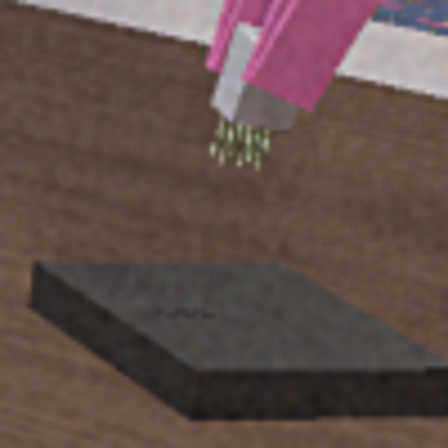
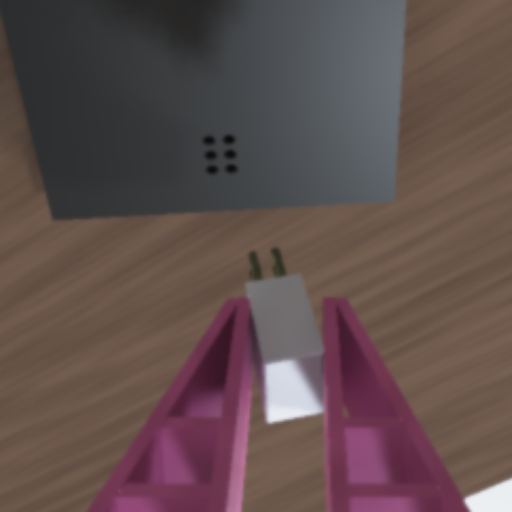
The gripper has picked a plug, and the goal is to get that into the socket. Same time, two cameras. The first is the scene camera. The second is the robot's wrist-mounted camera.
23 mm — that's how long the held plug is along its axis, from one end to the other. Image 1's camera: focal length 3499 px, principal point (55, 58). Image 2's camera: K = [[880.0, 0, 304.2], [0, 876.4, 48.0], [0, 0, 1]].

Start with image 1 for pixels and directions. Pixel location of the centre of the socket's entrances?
(185, 313)

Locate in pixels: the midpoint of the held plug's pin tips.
(237, 160)

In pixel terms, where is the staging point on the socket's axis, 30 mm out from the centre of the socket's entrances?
(208, 144)

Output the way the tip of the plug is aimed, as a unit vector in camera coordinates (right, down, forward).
[-0.28, 0.92, 0.28]

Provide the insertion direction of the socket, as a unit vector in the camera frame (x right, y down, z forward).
[-0.12, 0.97, 0.19]

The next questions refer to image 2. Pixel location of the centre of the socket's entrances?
(220, 155)

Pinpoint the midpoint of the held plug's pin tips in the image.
(264, 270)

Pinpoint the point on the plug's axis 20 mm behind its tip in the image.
(291, 372)

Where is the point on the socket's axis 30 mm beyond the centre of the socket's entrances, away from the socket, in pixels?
(217, 286)

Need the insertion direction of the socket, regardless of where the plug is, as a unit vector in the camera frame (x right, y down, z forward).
[-0.06, -0.57, 0.82]

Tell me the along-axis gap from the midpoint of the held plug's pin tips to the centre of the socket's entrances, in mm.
29.0 mm

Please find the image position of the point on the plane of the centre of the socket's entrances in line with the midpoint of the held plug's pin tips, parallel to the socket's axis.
(260, 145)

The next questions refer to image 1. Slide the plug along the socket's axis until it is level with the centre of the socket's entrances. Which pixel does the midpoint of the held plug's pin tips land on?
(214, 325)

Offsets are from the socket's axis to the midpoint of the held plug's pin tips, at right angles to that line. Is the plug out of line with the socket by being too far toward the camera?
Yes

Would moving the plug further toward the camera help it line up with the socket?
No

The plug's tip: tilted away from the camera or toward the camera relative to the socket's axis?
away

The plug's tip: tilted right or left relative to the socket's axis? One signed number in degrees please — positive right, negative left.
-10

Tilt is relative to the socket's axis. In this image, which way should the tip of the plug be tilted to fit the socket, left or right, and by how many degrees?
Right, 10 degrees

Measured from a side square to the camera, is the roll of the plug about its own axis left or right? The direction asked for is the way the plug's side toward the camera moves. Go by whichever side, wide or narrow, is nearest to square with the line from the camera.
right

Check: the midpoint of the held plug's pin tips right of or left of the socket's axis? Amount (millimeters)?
right, 5.1 mm

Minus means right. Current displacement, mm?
-5.1 mm
